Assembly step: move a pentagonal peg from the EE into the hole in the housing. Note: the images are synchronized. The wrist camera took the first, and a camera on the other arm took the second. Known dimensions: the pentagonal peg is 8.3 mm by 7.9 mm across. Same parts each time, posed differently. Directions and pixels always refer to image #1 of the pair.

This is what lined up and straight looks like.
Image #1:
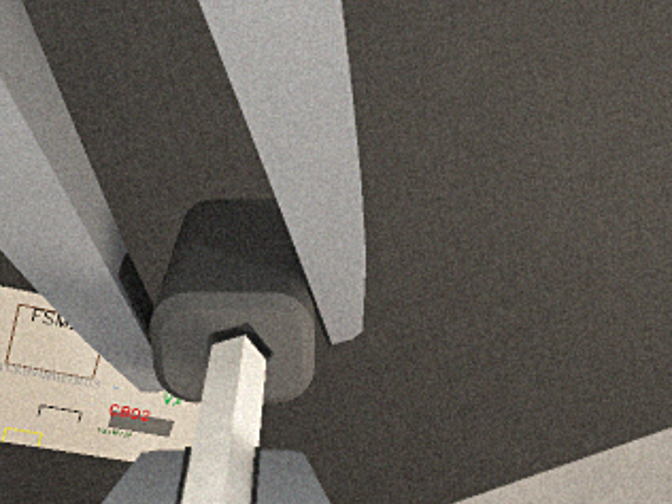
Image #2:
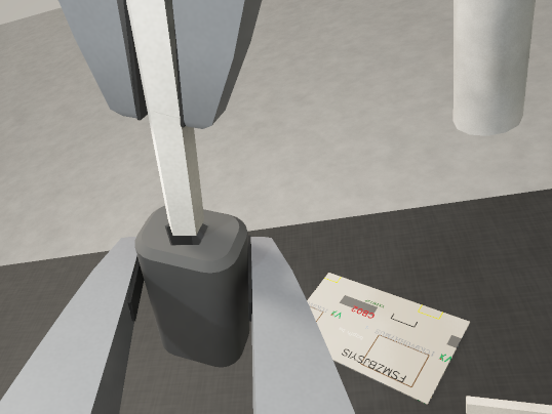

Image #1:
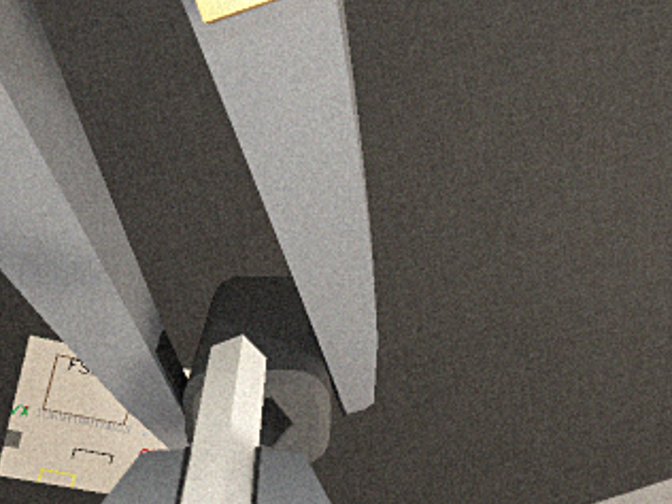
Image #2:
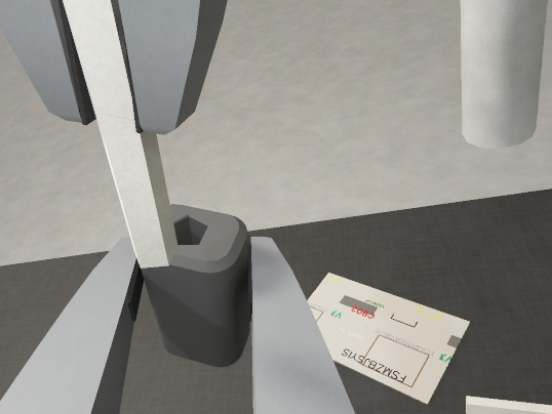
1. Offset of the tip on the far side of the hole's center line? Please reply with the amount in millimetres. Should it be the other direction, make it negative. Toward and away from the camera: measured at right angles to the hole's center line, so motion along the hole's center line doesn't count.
-16.8

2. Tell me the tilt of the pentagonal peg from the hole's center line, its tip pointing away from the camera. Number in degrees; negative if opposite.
-1

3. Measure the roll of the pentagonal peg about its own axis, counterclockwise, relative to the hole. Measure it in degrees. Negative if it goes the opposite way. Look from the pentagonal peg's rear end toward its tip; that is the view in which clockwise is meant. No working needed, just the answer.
+5

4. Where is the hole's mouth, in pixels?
[261, 423]

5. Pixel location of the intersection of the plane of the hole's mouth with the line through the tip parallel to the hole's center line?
[244, 327]

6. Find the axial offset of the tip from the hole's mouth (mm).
12.0 mm

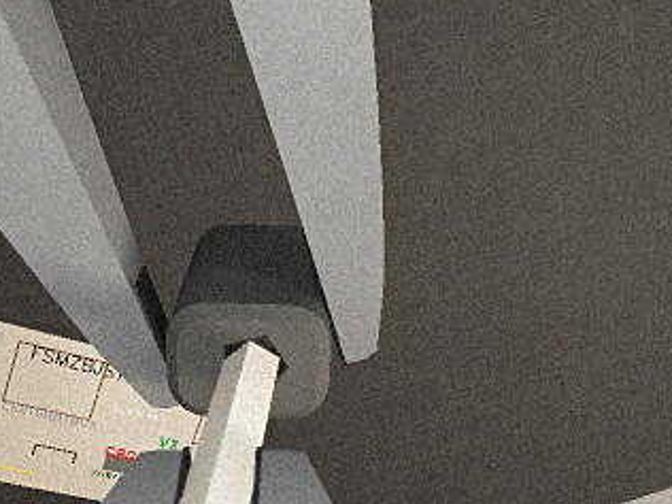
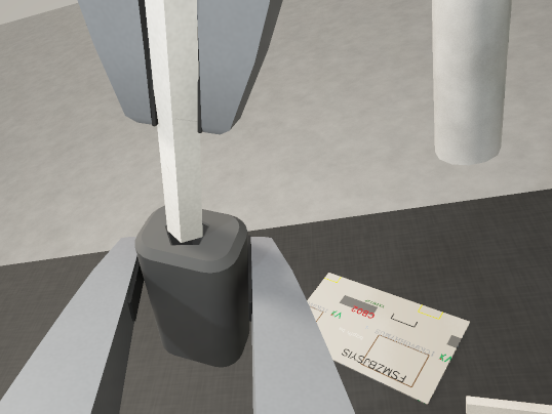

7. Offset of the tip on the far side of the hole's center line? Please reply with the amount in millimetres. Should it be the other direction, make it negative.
0.0

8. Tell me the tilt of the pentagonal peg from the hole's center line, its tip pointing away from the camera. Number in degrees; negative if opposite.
-2

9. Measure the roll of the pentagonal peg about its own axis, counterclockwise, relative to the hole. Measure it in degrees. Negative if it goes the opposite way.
+24

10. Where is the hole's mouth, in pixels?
[253, 366]

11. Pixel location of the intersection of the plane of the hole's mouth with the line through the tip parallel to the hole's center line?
[252, 366]

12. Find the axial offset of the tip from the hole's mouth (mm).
0.4 mm

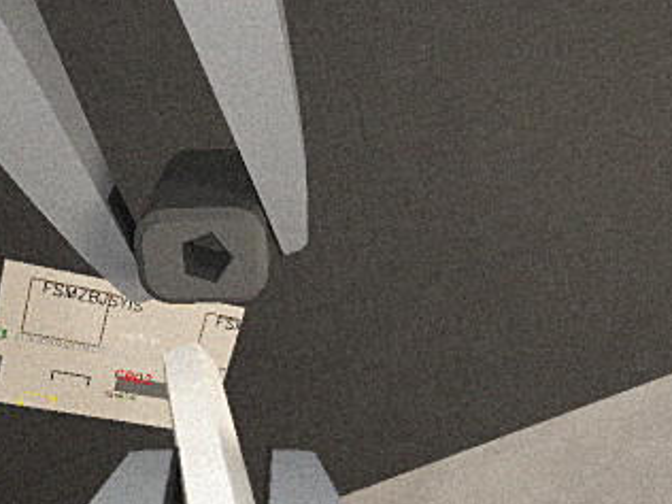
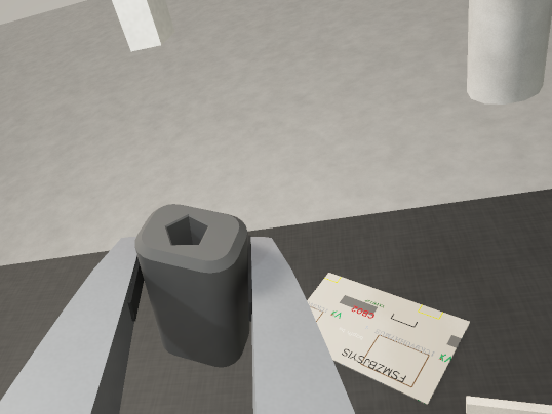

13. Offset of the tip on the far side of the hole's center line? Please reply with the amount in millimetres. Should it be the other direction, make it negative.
0.0

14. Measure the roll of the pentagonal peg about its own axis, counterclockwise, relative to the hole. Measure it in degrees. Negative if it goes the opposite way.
-2

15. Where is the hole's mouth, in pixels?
[204, 259]

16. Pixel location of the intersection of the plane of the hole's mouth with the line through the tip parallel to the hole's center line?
[213, 261]

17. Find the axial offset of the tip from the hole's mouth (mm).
44.2 mm

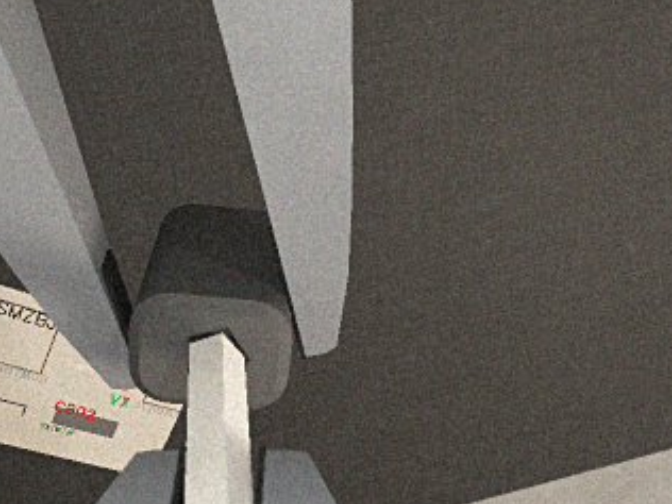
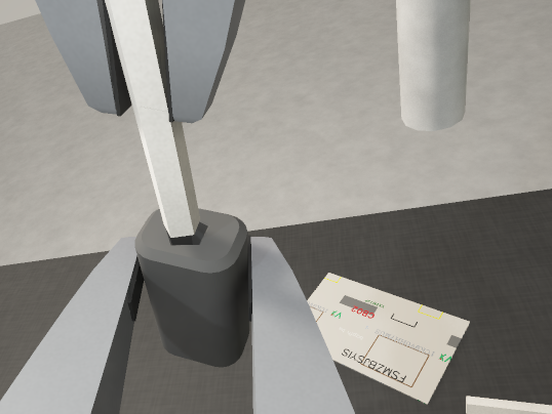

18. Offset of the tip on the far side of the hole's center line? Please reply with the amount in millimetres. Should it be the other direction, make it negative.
-1.6

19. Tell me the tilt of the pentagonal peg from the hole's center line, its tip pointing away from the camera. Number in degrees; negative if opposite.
-1

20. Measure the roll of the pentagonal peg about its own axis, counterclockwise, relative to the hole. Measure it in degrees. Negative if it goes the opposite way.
+6

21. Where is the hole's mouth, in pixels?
[214, 358]

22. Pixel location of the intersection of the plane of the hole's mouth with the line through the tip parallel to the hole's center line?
[216, 348]

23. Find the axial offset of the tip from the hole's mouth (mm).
3.2 mm
